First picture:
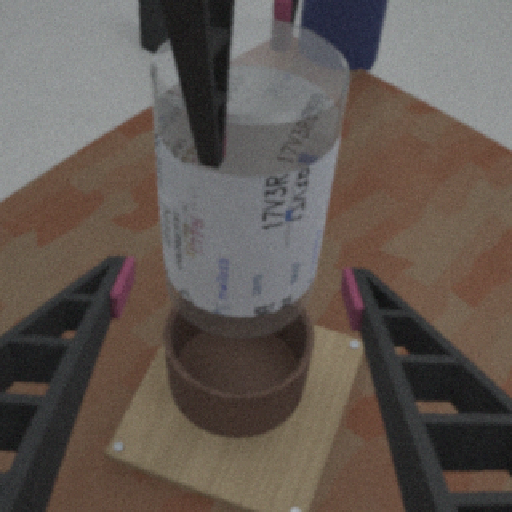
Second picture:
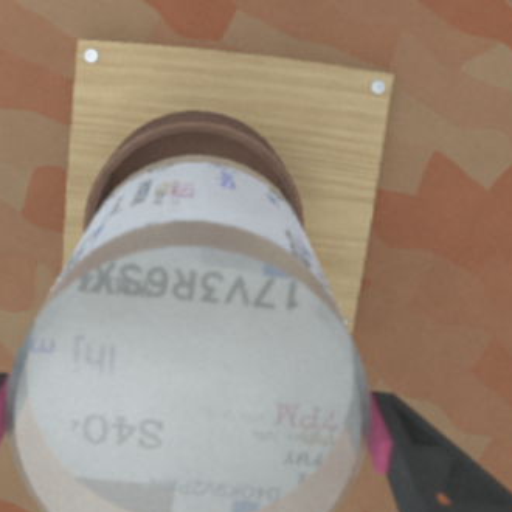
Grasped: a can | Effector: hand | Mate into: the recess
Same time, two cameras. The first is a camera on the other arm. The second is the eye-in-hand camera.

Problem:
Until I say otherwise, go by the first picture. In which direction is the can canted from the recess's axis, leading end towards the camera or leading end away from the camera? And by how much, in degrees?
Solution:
0 degrees
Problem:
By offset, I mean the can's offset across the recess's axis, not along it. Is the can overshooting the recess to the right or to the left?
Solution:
left
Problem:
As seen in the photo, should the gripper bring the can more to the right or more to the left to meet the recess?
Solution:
It should bring it more to the right.
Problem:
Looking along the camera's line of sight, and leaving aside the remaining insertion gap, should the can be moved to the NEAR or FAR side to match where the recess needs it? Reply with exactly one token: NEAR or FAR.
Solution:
FAR
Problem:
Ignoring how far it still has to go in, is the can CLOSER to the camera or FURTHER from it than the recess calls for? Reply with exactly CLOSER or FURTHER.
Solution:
CLOSER
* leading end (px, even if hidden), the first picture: [239, 280]
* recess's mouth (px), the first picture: [239, 331]
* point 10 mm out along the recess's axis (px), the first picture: [239, 318]
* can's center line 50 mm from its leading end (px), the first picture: [243, 193]
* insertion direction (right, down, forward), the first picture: [-0.07, 0.58, 0.81]
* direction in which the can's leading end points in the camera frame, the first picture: [-0.07, 0.59, 0.81]
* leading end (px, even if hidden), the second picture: [196, 263]
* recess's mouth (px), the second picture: [193, 230]
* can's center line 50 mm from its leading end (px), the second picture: [193, 321]
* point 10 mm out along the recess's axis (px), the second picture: [193, 237]
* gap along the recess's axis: 38.9 mm
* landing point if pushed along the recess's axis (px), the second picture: [197, 232]
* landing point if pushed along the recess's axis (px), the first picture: [237, 333]
